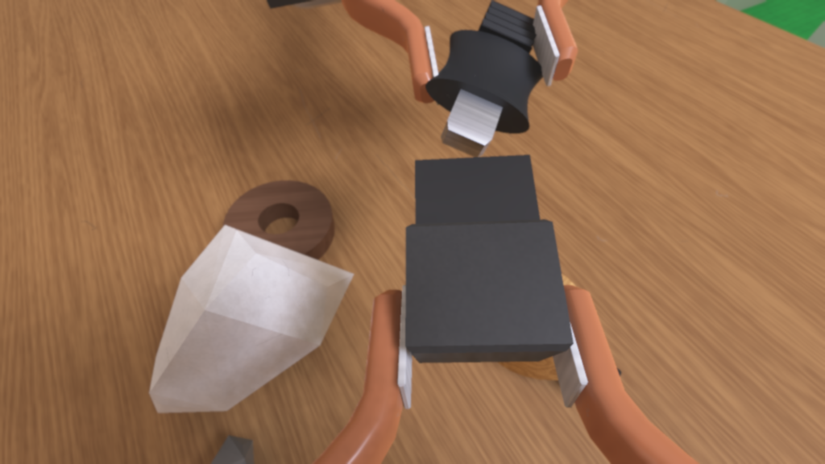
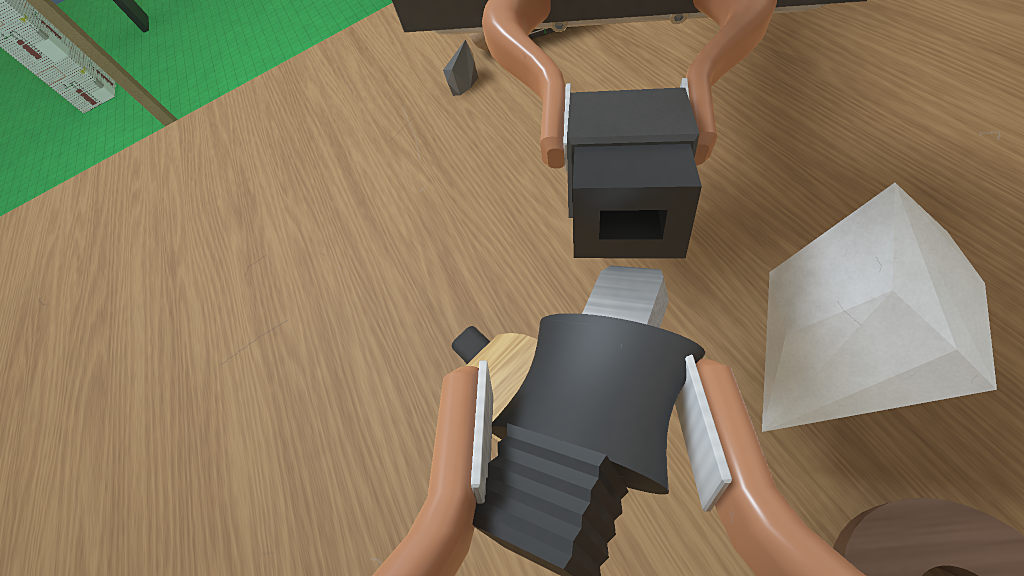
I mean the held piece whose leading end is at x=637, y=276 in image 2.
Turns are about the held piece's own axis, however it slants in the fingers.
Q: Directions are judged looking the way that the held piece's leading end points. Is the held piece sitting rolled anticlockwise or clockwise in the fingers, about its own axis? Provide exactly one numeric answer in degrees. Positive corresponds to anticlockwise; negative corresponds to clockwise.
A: 21
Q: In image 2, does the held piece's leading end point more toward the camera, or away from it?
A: Away
